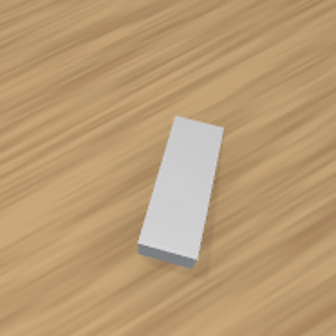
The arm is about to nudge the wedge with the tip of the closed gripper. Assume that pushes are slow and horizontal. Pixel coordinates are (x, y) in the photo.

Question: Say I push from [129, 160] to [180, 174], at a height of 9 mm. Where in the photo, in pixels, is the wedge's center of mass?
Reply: [179, 203]

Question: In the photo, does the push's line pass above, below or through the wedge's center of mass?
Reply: Above it

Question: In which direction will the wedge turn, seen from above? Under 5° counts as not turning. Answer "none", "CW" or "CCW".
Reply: CW
